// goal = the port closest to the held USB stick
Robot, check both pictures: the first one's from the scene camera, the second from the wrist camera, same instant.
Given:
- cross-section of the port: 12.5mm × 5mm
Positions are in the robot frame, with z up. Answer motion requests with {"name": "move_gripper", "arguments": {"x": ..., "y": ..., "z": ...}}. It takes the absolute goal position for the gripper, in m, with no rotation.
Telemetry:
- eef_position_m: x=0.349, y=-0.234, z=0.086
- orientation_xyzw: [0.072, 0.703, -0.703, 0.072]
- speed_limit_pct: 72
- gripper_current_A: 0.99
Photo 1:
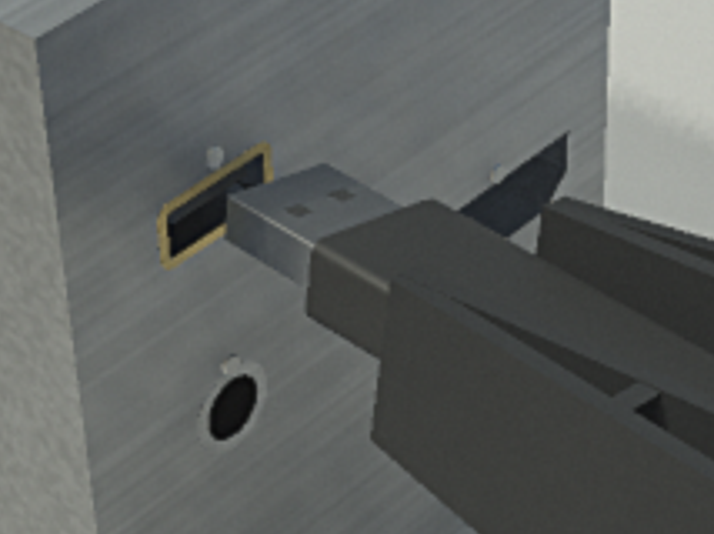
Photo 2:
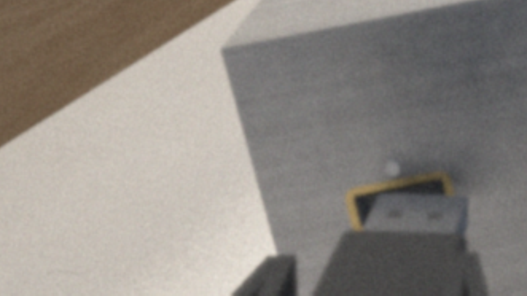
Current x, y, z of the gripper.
x=0.349, y=-0.234, z=0.086
